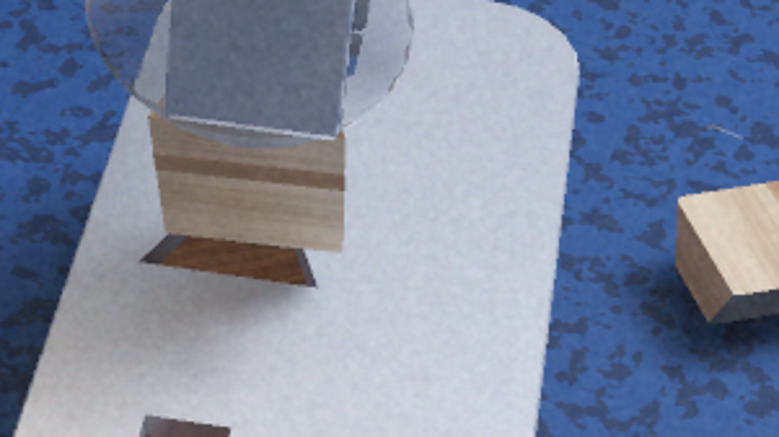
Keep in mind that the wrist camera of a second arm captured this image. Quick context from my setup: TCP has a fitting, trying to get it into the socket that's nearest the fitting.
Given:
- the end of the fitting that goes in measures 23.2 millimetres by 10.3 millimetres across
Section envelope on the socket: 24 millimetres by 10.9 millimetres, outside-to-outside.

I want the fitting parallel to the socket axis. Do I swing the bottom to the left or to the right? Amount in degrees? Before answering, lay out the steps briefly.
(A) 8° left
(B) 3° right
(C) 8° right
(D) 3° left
Bottom at (260, 210)
10 mm back along its center line: (257, 167)
If it were straight, that would be at (263, 148)
The difference has a component of 4.7 px to the left
At about 7.99 px/mm, that's 4.7 / 7.99 = 0.6 mm
Its top leans asin(0.6 / 10) = 3° that way, so its bottom points to the right
=> D
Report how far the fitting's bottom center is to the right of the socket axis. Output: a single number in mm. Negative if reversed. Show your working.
Bottom at (260, 210), socket at (235, 247)
Gap along the axis ≈ 7.7 mm
Pushed straight in, it lands at (257, 255)
Its miss has a component of 22.7 px to the right
Scale that way ≈ 7.53 px/mm
Offset = 22.7 / 7.53 = 3.0 mm
=> 3.0
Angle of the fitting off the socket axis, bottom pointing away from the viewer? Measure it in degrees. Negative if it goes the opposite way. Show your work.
Bottom at (260, 210)
10 mm back along its center line: (257, 167)
If it were straight, that would be at (263, 148)
The difference has a component of 16.2 px toward the viewer
At about 5.17 px/mm, that's 16.2 / 5.17 = 3.1 mm
Its top leans asin(3.1 / 10) = 18° that way, so its bottom points away from the viewer
=> 18
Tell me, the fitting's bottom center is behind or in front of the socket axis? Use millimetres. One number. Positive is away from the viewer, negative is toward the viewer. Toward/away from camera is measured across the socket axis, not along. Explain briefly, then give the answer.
Bottom at (260, 210), socket at (235, 247)
Gap along the axis ≈ 7.7 mm
Pushed straight in, it lands at (257, 255)
Its miss has a component of 6.6 px toward the viewer
Scale that way ≈ 5.09 px/mm
Offset = 6.6 / 5.09 = 1.3 mm
=> -1.3
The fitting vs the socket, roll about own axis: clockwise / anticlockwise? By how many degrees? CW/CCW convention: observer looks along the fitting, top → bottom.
1° anticlockwise
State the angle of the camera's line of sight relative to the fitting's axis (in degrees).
31
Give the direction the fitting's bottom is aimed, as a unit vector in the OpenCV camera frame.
[0.05, 0.34, 0.94]
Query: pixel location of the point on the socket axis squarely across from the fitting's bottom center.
(237, 202)
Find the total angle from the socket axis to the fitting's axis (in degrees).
19
